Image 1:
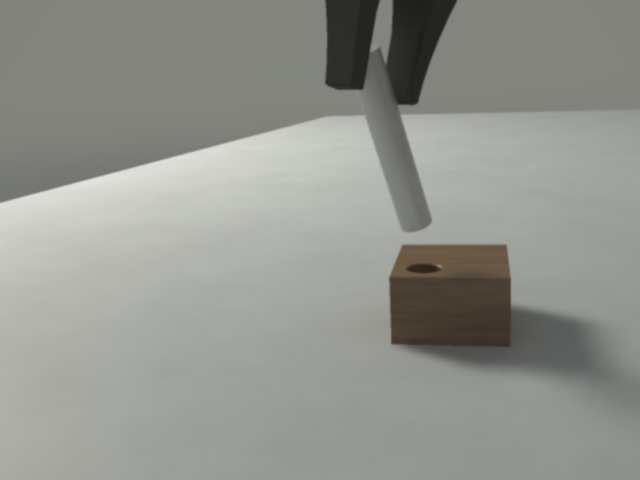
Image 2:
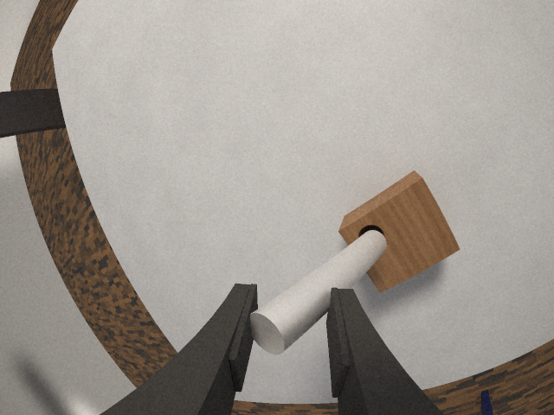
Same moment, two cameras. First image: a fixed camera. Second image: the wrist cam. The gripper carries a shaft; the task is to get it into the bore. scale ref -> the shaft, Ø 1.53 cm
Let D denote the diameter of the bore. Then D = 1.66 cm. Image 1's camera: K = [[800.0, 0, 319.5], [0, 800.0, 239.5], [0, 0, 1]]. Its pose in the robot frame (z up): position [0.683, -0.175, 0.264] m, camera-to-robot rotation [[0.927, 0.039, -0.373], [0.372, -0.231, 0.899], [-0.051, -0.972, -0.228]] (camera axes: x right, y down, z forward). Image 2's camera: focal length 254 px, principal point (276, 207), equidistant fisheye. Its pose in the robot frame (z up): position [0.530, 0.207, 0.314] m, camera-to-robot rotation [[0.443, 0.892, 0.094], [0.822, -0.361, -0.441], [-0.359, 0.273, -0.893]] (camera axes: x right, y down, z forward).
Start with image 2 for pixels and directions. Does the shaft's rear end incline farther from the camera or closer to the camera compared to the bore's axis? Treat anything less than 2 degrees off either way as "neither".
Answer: Closer
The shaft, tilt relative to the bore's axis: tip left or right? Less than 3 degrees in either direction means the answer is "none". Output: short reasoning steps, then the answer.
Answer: Tip at (373, 243)
50 mm back along its center line: (328, 284)
If it were straight, that would be at (370, 296)
The difference has a component of 43.3 px left
At about 2.55 px/mm, that's 43.3 / 2.55 = 17.0 mm
Its rear end leans asin(17.0 / 50) = 20° that way, so its tip points right
So: Right
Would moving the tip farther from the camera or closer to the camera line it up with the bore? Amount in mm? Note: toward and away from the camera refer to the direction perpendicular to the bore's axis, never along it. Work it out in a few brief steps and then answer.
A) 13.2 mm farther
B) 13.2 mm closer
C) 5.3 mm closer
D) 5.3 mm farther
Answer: Image 2: tip at (373, 243), bore at (371, 237)
Image 1: tip at (416, 224), bore at (424, 268)
Let g be the gap along the axis, d the offset away from image 2's camera, and s the offset to the right in image 2
s ≈ 1.6 mm
In image 2 it looks 3.0 mm out along the axis: 0.38 g + 0.92 d - 0.01 s = 3.0
In image 1 it looks 21.0 mm out along the axis: 0.96 g - 0.16 d + 0.21 s = 21.0
Solving: g = 20.6 mm, d = -5.3 mm
So: D
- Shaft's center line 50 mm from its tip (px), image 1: (386, 128)
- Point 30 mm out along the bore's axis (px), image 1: (422, 206)
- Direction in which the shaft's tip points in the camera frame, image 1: [0.32, 0.85, 0.42]
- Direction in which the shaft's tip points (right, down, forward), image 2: [0.66, -0.21, 0.72]
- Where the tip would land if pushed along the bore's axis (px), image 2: (374, 230)
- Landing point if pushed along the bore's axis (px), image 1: (417, 265)
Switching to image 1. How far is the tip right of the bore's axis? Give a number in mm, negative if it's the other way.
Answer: -3.2
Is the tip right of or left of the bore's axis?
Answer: Left
